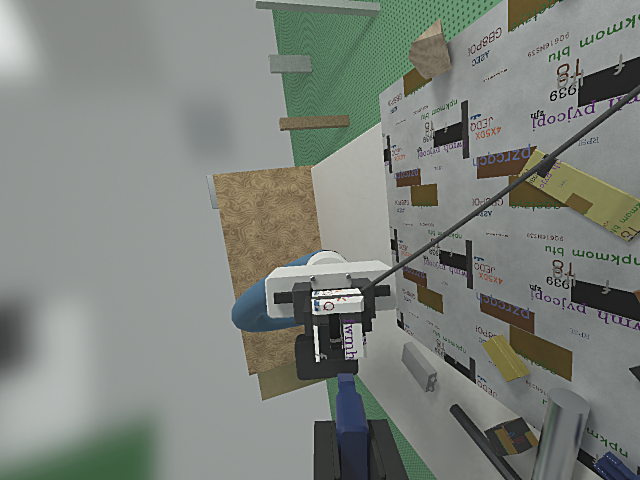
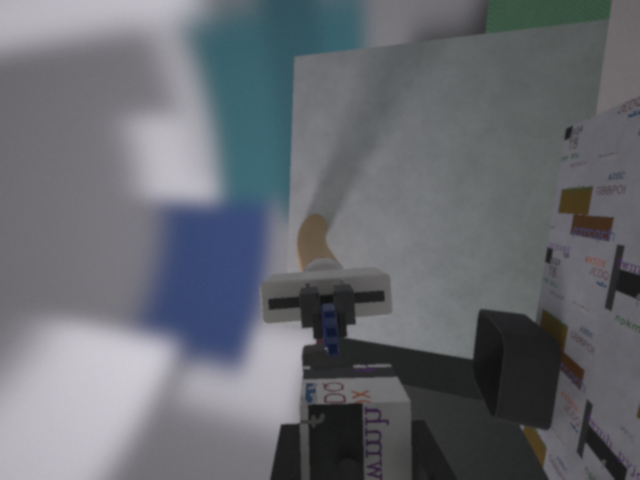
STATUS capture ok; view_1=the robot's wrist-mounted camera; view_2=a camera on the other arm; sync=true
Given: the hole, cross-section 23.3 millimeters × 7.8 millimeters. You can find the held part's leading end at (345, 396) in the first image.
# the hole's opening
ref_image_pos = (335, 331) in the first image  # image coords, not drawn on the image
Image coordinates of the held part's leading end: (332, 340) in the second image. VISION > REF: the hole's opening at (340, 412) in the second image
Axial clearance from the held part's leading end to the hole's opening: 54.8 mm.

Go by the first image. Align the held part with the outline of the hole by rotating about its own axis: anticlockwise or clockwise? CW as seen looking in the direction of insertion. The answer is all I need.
Anticlockwise
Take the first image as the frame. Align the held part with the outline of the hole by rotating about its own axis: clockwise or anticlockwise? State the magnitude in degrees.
3° anticlockwise
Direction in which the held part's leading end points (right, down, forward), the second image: [0.04, 0.03, -1.00]
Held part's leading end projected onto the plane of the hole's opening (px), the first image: (336, 340)
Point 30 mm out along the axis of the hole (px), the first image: (339, 354)
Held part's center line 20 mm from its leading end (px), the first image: (349, 433)
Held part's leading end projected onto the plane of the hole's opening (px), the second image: (340, 398)
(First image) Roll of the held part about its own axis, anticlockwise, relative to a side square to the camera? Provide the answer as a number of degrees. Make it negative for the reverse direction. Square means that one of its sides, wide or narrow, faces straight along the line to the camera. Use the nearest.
-6
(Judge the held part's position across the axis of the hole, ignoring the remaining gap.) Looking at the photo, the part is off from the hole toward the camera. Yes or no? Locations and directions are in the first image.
No
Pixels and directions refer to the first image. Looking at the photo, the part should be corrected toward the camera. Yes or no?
Yes
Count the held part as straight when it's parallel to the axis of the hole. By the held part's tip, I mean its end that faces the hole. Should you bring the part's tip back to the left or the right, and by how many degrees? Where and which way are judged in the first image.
The left, 2°
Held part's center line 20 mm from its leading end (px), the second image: (330, 328)
